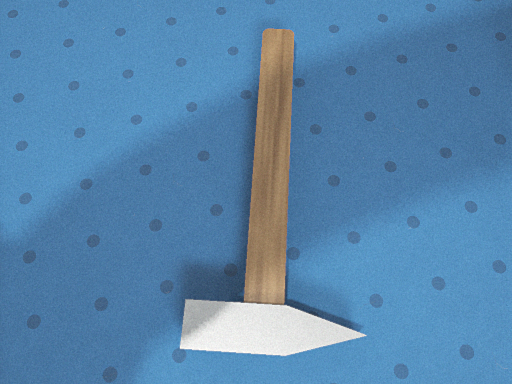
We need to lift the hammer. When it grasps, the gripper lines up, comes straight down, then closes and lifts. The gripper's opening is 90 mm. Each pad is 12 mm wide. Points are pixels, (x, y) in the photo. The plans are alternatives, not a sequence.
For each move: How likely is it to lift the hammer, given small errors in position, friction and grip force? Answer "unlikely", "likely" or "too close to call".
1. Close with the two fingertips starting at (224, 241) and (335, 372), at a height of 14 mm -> likely
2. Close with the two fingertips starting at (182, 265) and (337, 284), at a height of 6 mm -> likely
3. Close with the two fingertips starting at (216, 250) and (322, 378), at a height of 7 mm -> likely
